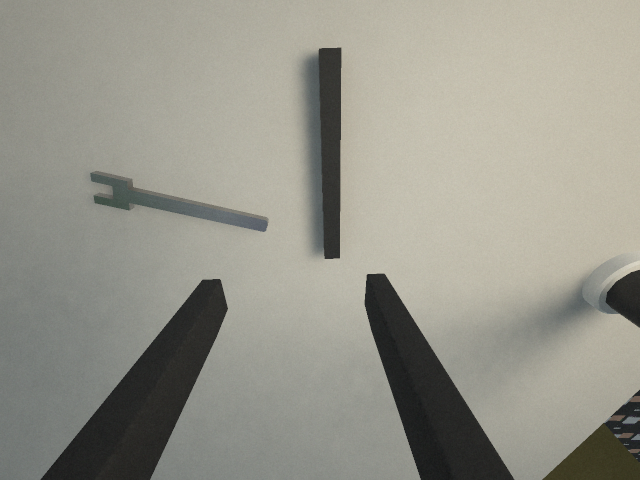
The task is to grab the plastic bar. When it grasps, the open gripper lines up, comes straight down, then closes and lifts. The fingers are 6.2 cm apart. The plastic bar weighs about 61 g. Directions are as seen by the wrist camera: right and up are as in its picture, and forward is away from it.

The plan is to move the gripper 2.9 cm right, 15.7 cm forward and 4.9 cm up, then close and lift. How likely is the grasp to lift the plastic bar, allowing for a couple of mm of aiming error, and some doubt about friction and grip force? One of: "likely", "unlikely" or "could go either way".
could go either way
